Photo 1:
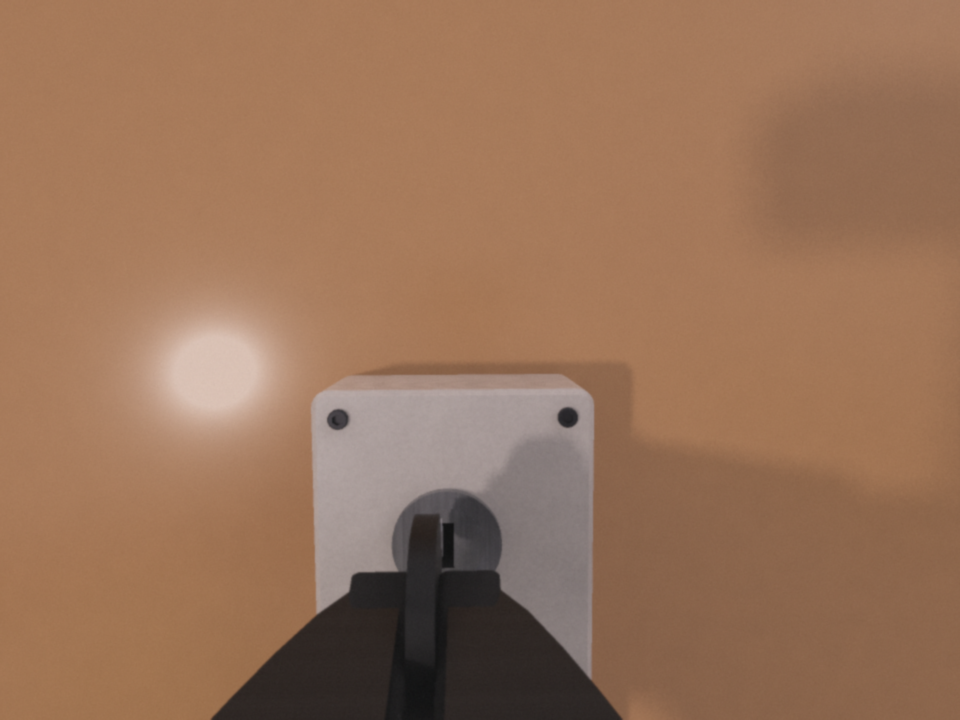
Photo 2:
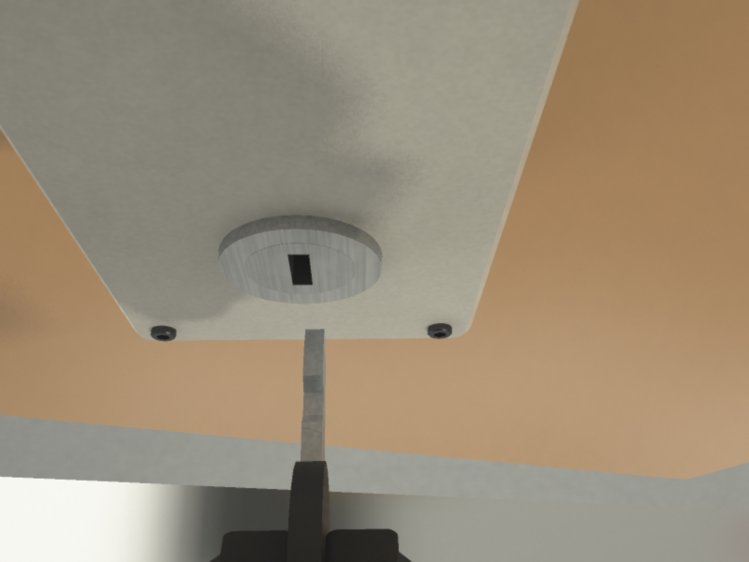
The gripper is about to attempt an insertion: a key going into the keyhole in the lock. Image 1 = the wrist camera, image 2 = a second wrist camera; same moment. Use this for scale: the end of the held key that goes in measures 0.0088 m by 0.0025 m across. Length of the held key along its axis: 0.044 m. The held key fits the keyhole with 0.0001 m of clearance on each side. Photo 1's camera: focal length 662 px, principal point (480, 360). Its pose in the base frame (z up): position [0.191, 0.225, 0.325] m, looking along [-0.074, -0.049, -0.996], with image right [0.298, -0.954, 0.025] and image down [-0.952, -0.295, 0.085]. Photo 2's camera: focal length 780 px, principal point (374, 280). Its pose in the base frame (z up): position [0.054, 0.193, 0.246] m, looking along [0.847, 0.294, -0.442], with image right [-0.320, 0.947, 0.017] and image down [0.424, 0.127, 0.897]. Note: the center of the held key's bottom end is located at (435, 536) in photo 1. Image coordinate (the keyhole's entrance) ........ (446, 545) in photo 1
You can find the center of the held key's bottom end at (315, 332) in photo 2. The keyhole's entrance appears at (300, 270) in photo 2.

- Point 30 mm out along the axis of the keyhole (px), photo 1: (442, 617)
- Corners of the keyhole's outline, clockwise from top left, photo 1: (439, 523), (453, 522), (454, 568), (440, 568)

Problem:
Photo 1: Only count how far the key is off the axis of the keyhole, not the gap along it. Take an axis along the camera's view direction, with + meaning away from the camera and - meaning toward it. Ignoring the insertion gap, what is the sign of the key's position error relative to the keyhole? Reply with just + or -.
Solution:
-

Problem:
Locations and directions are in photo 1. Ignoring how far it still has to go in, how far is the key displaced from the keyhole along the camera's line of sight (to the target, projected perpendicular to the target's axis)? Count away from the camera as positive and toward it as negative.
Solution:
-4.3 mm
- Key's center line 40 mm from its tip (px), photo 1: (422, 648)
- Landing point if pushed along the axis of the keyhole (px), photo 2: (316, 284)
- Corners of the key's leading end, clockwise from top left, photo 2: (305, 329), (324, 328), (325, 336), (306, 336)
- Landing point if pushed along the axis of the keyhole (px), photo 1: (437, 523)
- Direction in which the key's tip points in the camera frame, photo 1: [-0.02, -0.08, 1.00]
